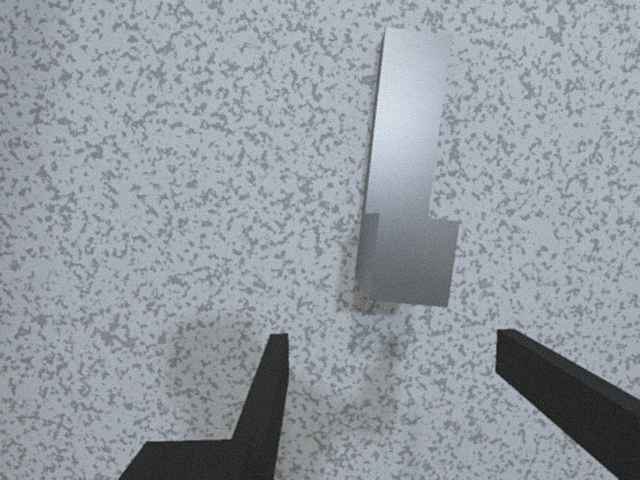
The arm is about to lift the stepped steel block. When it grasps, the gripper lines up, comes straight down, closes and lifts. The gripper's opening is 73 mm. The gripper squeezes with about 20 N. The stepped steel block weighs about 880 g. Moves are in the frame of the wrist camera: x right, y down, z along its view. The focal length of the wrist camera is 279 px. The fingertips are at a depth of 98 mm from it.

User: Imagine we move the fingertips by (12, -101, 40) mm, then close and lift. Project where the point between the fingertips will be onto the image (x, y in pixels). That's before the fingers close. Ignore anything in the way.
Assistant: (397, 115)

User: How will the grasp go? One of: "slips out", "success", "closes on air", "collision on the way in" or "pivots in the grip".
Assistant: closes on air

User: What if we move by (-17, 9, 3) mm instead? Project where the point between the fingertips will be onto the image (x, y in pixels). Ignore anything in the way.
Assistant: (343, 373)

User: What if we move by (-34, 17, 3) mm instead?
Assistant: (297, 394)

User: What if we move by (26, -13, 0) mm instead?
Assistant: (467, 314)

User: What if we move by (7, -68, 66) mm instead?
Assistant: (375, 192)

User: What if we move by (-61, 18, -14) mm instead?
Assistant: (202, 430)

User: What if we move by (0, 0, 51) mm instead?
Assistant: (368, 314)

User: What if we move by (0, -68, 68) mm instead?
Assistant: (363, 192)
